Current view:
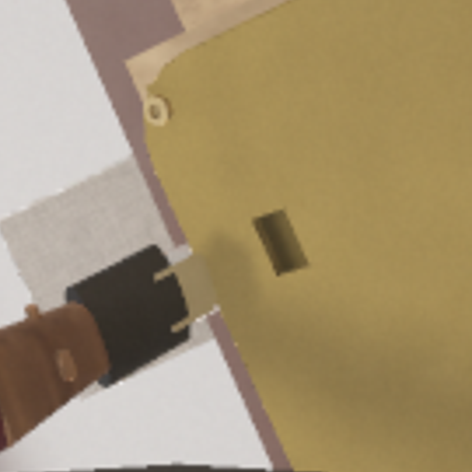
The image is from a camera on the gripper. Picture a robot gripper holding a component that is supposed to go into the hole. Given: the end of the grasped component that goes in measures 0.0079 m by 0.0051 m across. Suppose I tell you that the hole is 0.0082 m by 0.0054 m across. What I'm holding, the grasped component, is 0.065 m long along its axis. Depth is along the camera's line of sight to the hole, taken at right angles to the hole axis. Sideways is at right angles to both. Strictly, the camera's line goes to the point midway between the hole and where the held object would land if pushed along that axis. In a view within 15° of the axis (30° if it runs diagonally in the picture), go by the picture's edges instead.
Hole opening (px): [280, 242]
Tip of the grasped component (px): [200, 275]
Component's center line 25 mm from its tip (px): [47, 360]
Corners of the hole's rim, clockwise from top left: [251, 219], [283, 208], [310, 266], [277, 276]
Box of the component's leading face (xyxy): [183, 252, 218, 299]
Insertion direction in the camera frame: [0.69, -0.39, 0.61]
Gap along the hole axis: 9 mm
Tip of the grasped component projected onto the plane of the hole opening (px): [239, 250]
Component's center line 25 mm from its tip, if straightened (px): [81, 353]
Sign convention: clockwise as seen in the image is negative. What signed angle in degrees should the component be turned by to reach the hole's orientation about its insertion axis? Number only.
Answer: 11
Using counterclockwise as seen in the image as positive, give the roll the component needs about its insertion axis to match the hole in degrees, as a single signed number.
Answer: 11
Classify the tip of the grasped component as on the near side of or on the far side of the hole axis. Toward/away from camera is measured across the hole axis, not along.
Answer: Far side
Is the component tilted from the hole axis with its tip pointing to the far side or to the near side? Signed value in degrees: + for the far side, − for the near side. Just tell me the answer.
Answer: -16
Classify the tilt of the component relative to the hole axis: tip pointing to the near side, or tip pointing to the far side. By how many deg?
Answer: Near side, 16°
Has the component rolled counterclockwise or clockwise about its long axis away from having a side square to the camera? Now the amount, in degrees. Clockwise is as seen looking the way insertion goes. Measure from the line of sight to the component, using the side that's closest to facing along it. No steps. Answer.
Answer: Clockwise, 20°
